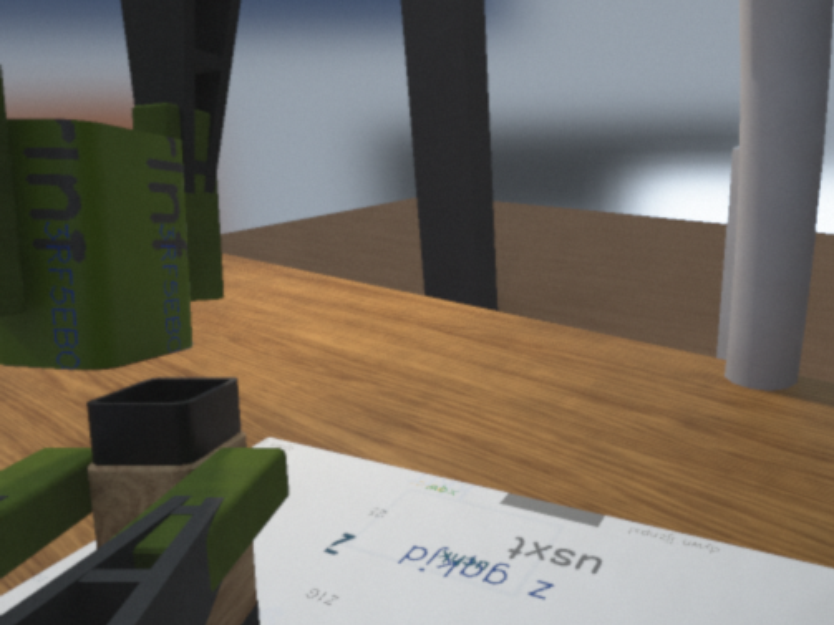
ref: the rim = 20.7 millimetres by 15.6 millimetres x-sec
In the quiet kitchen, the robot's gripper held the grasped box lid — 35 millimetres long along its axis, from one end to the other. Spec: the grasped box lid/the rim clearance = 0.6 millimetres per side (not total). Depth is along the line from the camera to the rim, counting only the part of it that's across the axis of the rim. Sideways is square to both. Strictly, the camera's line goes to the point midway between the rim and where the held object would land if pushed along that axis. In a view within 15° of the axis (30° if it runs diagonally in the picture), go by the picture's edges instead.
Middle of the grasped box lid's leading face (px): (103, 354)
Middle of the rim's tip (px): (168, 389)
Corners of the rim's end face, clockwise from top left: (79, 404), (153, 377), (242, 377), (186, 404)
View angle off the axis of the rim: 79 deg
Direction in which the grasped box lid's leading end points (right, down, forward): [-0.03, 0.98, 0.18]
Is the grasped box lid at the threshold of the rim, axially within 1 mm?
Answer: No
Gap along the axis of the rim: 5 mm
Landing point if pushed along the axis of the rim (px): (106, 388)
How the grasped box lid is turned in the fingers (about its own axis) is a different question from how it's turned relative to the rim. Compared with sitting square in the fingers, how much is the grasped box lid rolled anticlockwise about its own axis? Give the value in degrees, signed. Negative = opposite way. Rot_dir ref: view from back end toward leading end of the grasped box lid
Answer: 12
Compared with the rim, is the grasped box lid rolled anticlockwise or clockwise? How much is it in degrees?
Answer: 8 deg clockwise
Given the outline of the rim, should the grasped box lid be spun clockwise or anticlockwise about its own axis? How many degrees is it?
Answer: 8 deg anticlockwise
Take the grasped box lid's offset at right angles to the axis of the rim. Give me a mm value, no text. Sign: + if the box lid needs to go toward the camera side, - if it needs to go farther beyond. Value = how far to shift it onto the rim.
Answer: 6
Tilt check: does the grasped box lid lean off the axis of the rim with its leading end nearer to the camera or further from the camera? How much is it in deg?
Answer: 1 deg further
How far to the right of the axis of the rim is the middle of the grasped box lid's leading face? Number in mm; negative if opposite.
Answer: -9
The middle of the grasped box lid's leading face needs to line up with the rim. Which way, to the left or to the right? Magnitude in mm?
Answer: 9 mm right
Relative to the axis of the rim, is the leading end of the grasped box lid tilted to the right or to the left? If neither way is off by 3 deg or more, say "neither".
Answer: neither
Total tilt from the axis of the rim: 2 deg
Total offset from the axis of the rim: 11 mm
